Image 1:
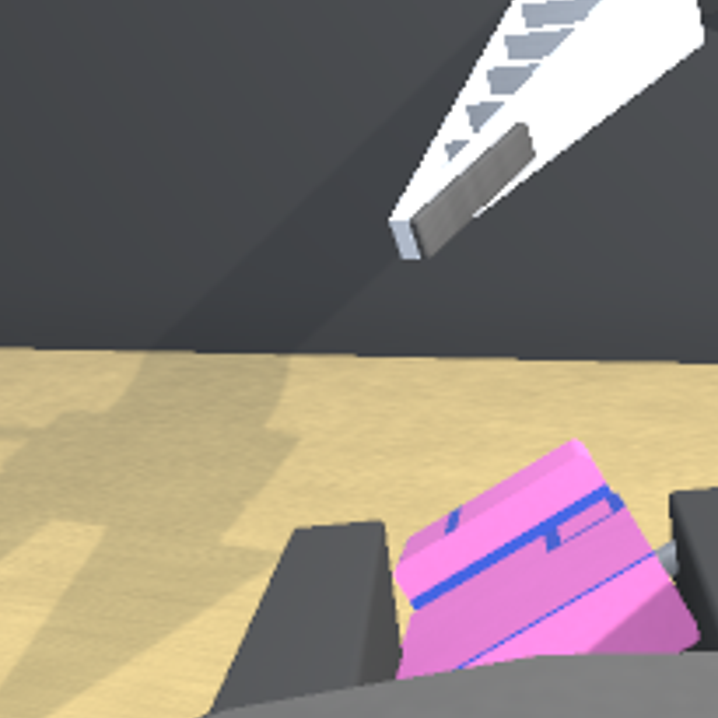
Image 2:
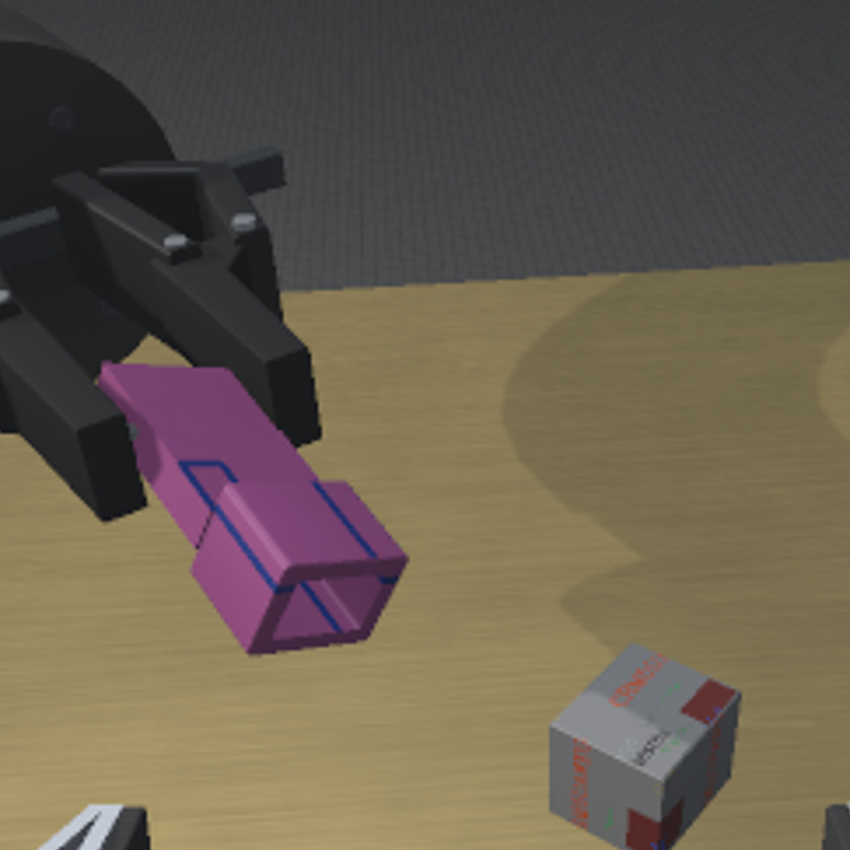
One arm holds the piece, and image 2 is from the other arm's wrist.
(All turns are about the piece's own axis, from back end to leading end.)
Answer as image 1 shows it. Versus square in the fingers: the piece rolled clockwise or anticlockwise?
Anticlockwise
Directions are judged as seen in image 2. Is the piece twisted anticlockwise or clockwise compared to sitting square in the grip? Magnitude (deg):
25.5° clockwise
